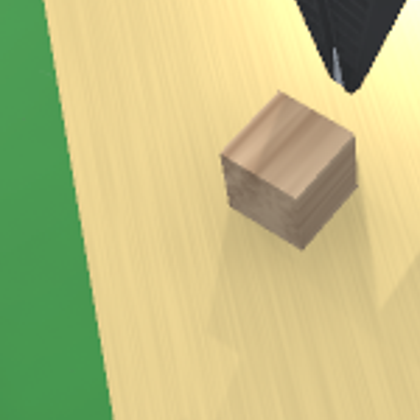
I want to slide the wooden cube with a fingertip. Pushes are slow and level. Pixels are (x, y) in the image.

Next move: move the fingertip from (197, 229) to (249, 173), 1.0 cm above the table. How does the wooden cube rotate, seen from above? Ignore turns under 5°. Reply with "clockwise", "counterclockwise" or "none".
clockwise
